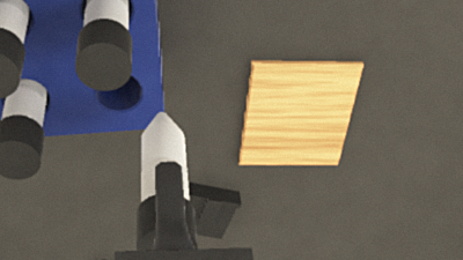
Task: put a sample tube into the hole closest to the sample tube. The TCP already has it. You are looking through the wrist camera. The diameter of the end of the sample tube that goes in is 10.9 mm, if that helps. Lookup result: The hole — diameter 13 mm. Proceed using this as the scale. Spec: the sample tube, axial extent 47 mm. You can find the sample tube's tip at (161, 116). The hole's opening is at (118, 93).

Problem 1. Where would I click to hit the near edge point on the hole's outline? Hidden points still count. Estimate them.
(117, 73)
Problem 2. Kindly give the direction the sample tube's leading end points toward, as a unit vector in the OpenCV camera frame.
[-0.02, -0.69, 0.73]
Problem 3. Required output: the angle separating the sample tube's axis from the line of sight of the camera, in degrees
37
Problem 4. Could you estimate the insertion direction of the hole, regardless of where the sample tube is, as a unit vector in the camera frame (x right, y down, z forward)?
[-0.02, -0.69, 0.73]
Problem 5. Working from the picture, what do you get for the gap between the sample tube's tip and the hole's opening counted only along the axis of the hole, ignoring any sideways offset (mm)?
15.8
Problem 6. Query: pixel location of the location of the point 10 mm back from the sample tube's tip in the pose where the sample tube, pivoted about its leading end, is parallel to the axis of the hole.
(162, 140)
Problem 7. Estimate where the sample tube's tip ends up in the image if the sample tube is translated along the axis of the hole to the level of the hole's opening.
(160, 81)
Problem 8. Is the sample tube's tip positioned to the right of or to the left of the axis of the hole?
right
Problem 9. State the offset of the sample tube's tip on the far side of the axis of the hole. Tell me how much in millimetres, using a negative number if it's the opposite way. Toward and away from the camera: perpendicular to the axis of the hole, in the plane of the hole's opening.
-4.0
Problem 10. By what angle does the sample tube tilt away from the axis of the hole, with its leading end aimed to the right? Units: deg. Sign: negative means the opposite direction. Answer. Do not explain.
0
